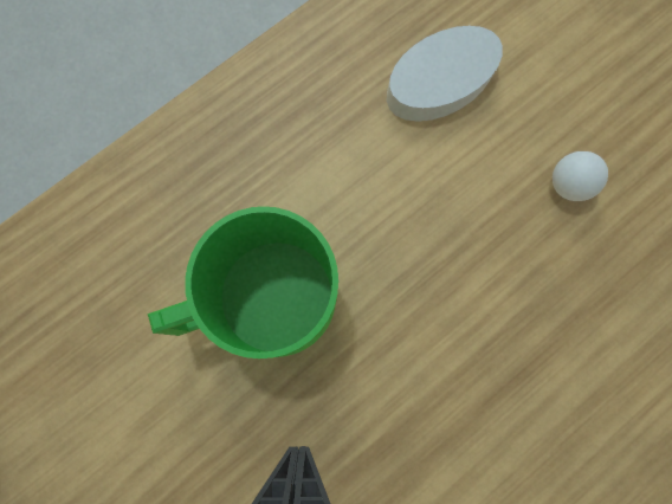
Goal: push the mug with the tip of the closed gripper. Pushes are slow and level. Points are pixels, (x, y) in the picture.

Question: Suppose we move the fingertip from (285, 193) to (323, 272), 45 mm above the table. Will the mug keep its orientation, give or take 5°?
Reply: No
